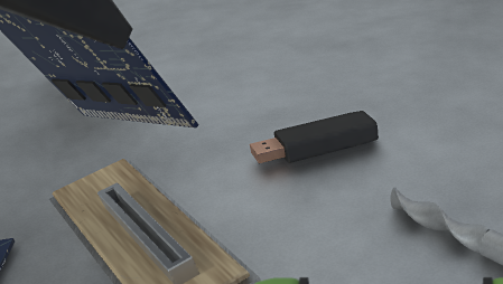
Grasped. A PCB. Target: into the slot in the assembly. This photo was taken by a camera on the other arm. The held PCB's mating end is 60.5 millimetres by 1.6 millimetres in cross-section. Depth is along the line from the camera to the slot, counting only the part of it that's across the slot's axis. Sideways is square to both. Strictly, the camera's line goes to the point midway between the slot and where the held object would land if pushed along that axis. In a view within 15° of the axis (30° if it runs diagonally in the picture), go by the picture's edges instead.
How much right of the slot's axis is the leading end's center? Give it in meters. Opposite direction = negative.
+0.0145
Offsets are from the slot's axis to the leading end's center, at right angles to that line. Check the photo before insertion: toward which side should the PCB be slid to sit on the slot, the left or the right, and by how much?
The left, 14.5 mm
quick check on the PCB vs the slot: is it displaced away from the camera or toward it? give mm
away from the camera, 29.7 mm
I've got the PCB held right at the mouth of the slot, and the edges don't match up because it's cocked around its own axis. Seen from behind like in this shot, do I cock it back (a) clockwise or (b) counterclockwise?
a
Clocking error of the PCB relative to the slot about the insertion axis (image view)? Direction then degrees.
CCW 22 deg
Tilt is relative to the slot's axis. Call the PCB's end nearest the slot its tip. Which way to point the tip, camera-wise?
Toward the camera.
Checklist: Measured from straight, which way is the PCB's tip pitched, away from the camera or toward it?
The tip is pitched 7° away from the camera.
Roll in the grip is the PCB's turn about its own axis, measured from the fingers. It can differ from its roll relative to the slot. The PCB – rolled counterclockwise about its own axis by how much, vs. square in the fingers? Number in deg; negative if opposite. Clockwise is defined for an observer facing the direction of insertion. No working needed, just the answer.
+6
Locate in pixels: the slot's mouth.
[139, 221]
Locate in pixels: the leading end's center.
[138, 120]
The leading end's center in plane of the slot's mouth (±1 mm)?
No
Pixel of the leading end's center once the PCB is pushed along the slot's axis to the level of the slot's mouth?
[161, 169]
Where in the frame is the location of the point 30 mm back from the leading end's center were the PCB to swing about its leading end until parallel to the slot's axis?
[99, 37]
